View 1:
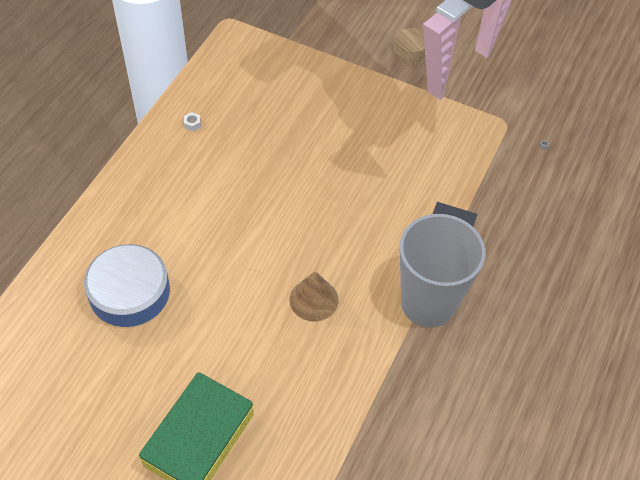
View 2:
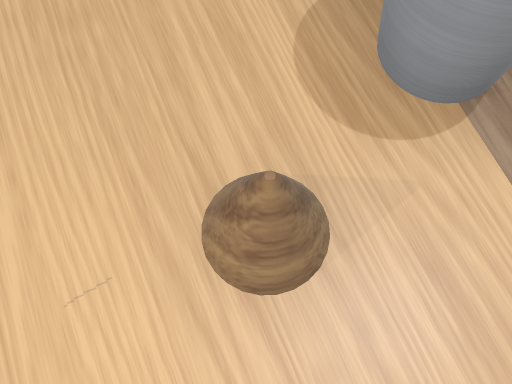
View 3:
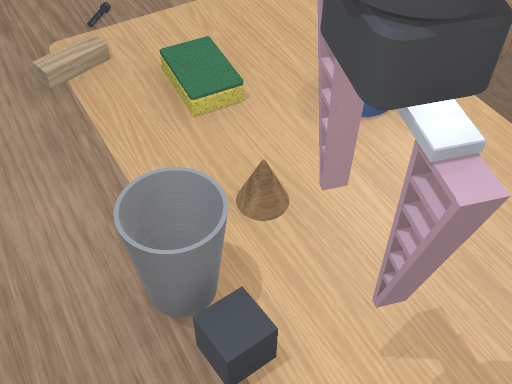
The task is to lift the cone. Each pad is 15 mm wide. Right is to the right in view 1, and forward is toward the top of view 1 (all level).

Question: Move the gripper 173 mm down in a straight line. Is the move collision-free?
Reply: Yes
